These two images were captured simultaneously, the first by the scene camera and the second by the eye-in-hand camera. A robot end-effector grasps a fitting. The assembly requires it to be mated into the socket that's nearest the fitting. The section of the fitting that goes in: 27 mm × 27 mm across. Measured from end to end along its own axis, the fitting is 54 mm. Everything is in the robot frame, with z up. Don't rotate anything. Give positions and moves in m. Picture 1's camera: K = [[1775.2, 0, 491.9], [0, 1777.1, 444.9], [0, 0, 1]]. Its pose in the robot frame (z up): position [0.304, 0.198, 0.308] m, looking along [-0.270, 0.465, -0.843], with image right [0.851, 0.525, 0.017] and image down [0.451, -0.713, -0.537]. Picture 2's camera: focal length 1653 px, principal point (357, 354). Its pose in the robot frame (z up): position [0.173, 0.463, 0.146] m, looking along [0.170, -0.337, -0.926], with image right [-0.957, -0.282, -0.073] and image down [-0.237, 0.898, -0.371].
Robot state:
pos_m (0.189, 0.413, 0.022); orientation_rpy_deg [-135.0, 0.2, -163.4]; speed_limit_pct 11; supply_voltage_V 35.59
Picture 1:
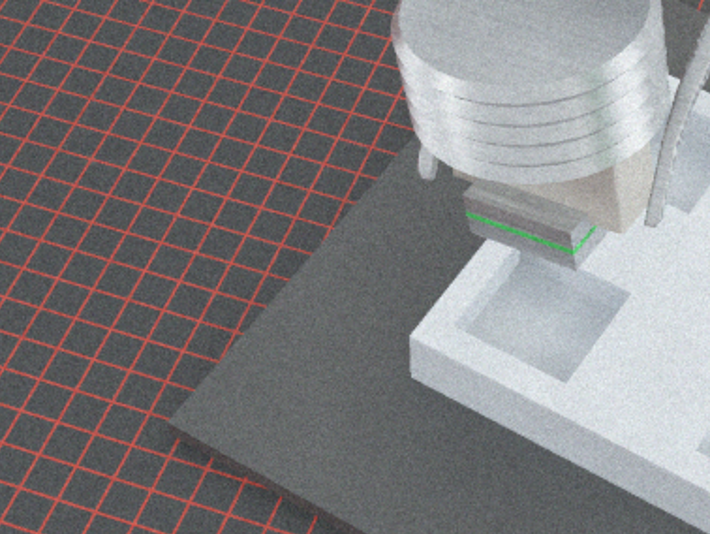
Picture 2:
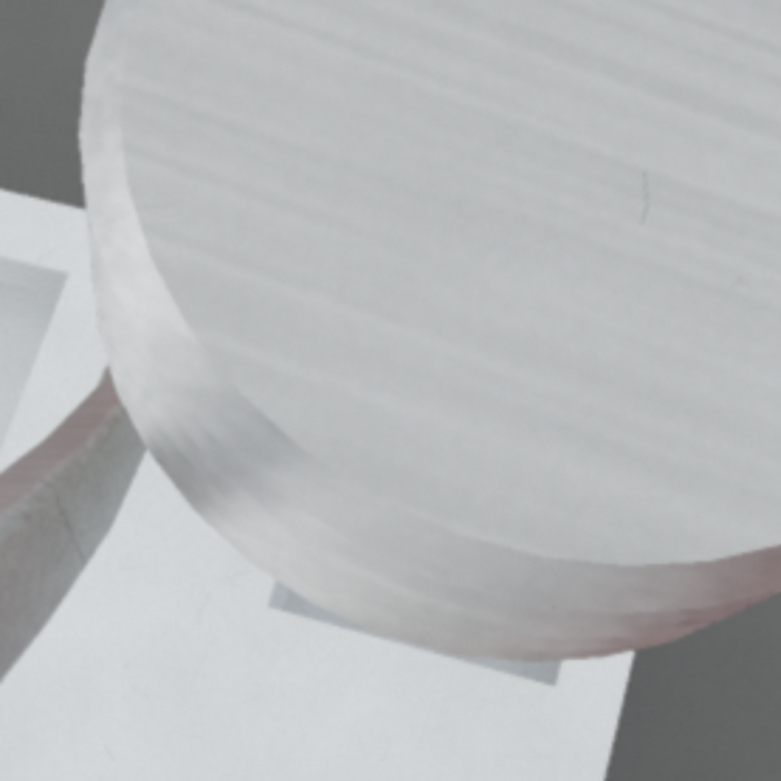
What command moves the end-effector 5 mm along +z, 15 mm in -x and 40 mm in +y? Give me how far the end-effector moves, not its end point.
(-0.015, 0.040, 0.005)
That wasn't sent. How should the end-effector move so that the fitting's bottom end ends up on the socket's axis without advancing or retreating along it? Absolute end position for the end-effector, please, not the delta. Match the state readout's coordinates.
(0.188, 0.411, 0.022)
